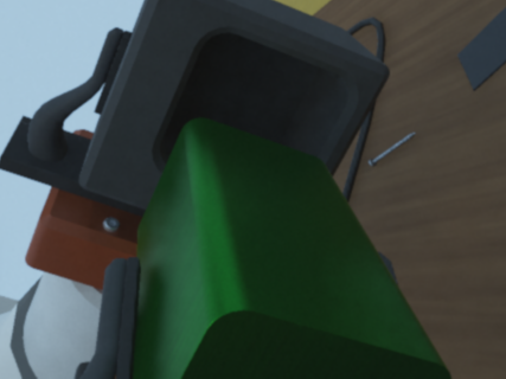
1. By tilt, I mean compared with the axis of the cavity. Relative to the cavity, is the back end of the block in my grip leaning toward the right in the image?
Yes

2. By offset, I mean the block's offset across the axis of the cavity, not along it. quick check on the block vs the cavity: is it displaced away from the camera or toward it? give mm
away from the camera, 9.1 mm

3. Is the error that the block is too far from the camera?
Yes

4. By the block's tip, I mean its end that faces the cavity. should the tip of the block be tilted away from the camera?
yes

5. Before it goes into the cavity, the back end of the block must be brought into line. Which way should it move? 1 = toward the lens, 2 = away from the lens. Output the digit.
1

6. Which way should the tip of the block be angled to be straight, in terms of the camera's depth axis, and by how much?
Away from the camera, 1.7°

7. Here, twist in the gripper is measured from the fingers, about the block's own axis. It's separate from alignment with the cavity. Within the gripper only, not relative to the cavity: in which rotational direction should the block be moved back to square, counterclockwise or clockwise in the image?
Counterclockwise

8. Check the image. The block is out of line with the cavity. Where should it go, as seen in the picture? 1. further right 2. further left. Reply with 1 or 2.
1

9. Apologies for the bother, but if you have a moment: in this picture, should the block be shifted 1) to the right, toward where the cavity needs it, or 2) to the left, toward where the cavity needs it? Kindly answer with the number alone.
1

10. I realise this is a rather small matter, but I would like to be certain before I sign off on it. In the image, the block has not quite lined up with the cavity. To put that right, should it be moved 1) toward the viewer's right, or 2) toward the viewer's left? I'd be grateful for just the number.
1
